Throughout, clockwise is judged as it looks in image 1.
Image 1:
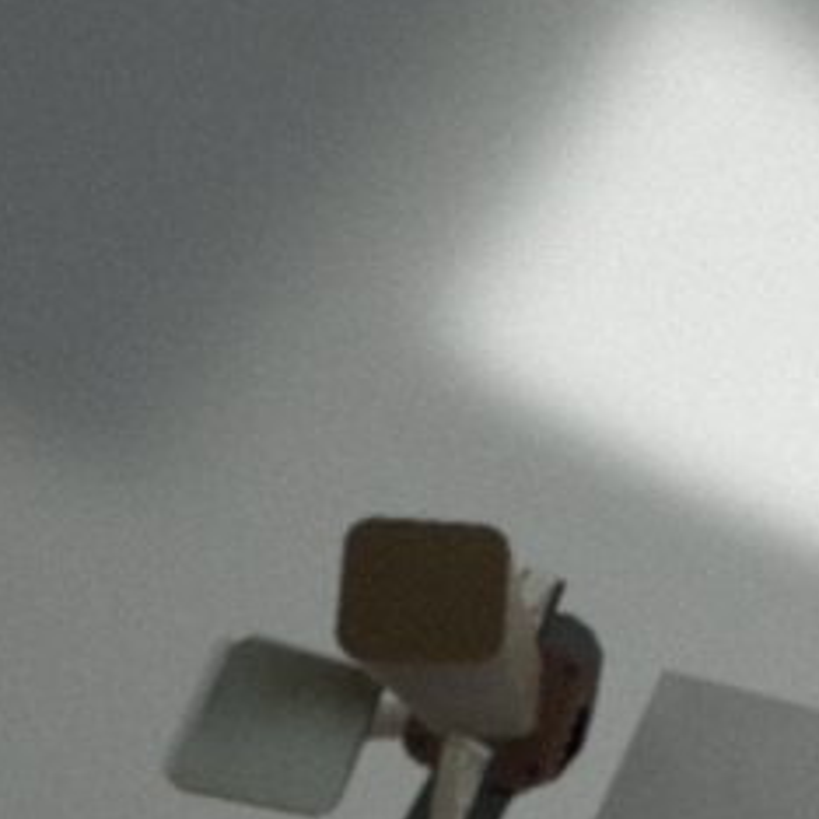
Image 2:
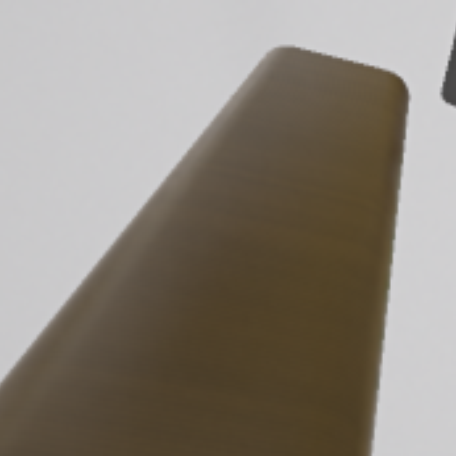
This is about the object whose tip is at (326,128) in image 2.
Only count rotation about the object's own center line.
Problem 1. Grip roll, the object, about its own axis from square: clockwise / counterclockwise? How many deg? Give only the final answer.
counterclockwise, 16.2 degrees
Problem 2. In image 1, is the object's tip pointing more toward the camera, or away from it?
toward
